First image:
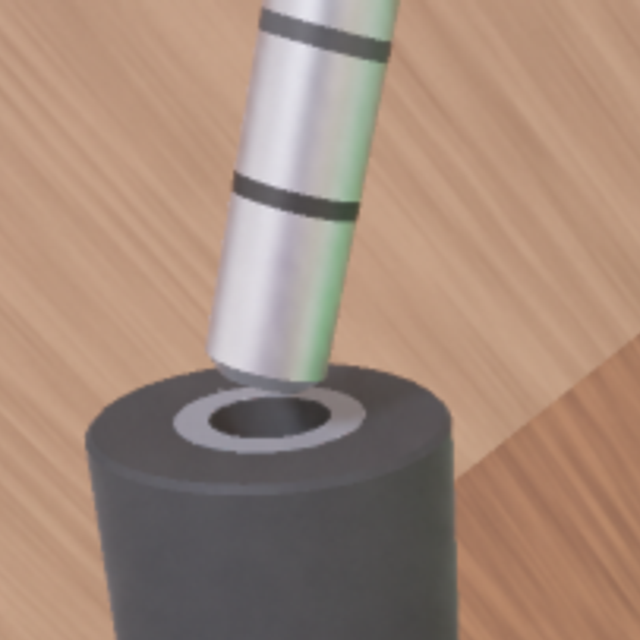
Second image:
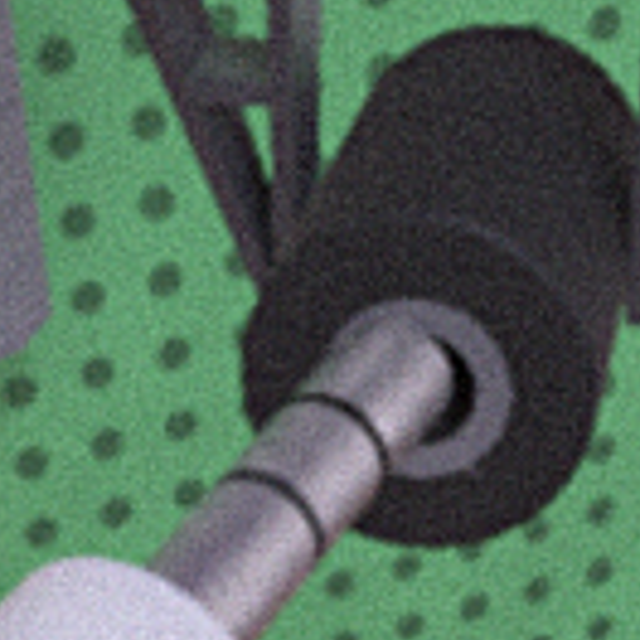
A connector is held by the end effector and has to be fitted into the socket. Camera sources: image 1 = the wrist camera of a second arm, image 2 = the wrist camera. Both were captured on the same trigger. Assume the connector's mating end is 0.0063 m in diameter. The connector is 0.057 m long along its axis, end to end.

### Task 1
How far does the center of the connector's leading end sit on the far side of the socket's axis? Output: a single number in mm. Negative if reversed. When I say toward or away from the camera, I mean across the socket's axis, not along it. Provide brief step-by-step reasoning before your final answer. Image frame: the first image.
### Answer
The first image: leading end at (263, 379), socket at (270, 417)
The second image: leading end at (402, 363), socket at (416, 389)
Let g be the gap along the axis, d the offset away from the first image's camera, and s the offset to the right in the first image
s ≈ -0.2 mm
In the first image it looks 1.9 mm out along the axis: 0.94 g + 0.34 d = 1.9
In the second image it looks -1.0 mm out along the axis: 0.44 g + 0.8 d + 0.41 s = -1.0
Solving: g = 3.0 mm, d = -2.8 mm
So: -2.8
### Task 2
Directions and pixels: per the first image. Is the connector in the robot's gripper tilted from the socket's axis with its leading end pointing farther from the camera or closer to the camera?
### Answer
closer
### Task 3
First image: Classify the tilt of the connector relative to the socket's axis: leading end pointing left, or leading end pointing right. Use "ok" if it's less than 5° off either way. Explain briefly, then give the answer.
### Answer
Leading end at (263, 379)
10 mm back along its center line: (298, 184)
If it were straight, that would be at (244, 181)
The difference has a component of 54.1 px right
At about 20.44 px/mm, that's 54.1 / 20.44 = 2.6 mm
Its rear end leans asin(2.6 / 10) = 15° that way, so its leading end points left
So: left
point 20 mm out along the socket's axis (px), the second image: (350, 562)
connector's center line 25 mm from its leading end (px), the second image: (183, 622)
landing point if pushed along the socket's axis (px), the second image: (412, 339)
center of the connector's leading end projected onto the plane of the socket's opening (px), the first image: (268, 436)
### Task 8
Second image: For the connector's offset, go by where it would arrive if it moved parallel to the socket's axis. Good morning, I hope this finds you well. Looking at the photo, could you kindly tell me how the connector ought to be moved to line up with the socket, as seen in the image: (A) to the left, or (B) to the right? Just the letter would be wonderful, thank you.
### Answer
B
